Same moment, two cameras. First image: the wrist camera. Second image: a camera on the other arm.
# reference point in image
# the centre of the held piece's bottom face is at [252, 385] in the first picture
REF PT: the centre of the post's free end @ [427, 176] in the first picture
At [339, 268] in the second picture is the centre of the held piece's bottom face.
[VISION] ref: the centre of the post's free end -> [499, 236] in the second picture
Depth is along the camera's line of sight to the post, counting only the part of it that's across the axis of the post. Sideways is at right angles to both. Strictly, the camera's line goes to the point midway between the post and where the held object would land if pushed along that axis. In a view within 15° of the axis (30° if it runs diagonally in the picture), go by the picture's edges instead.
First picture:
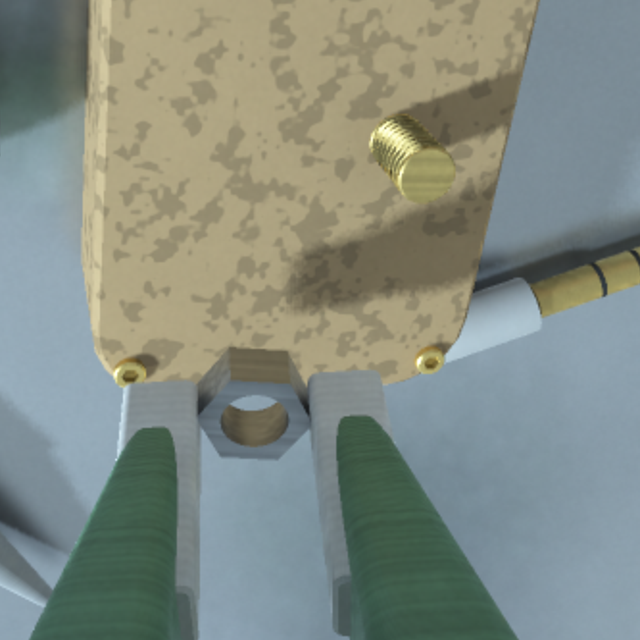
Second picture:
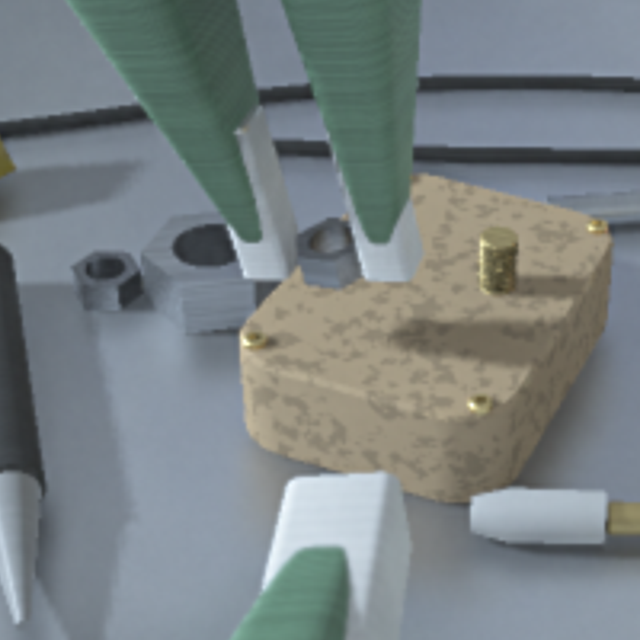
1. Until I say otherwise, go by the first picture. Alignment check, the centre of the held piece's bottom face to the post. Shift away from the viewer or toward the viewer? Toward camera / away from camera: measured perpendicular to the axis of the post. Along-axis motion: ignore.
Toward
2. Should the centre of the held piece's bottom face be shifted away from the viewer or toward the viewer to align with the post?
Toward
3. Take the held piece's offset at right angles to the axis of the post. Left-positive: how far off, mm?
32.8 mm
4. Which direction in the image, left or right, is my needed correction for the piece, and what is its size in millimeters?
Right, 32.8 mm
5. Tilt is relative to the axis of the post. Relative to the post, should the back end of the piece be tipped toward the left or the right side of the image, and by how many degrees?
Toward the right side, 11 degrees
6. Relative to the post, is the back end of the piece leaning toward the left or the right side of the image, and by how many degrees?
Toward the left side, 11 degrees
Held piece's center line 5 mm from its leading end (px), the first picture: [254, 411]
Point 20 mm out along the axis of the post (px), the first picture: [492, 252]
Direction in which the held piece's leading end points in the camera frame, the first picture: [-0.05, -0.55, 0.84]
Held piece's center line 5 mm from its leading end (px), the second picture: [333, 246]
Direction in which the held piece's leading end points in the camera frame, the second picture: [0.09, 0.80, 0.60]
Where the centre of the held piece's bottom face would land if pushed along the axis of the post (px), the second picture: [339, 285]
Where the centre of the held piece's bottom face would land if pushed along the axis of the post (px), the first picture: [246, 367]
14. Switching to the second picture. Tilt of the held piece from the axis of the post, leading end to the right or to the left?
Right
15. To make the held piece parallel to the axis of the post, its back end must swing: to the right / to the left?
Right
